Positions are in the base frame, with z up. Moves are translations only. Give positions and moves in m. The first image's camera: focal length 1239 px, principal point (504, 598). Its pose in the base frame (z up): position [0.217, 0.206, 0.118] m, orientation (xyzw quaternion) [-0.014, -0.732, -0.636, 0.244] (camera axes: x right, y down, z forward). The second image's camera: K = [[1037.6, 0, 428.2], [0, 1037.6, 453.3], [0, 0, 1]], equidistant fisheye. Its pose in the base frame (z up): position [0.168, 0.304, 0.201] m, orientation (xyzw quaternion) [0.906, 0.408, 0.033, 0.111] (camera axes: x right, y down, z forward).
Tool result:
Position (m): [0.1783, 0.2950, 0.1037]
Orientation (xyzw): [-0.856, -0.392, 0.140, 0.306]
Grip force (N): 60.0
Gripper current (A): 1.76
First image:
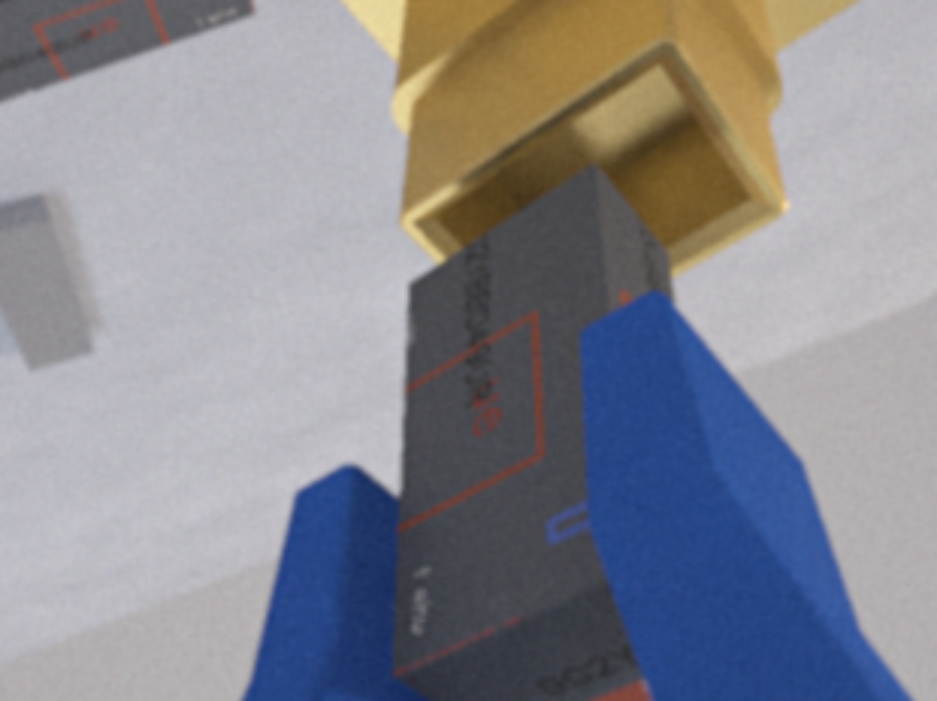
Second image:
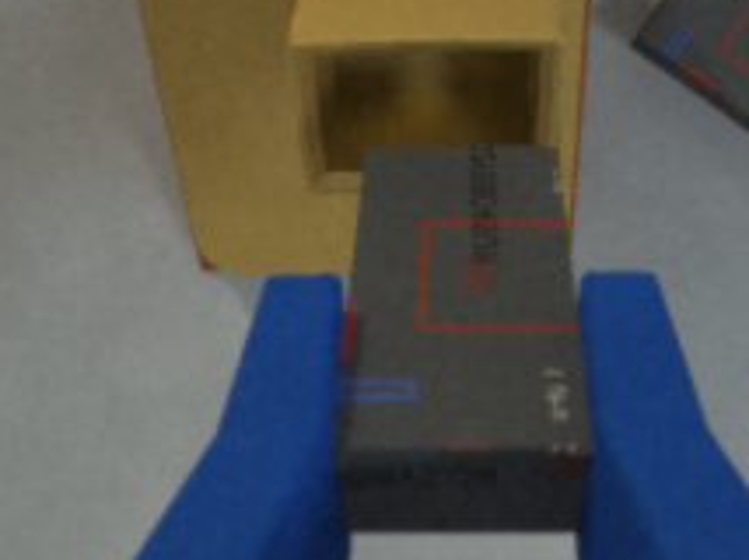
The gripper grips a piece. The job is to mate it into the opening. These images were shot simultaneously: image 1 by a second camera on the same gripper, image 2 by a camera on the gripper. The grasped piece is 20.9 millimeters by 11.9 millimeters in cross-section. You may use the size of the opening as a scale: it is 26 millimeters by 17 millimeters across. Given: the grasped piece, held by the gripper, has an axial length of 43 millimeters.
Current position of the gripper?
[0.1783, 0.2950, 0.1037]
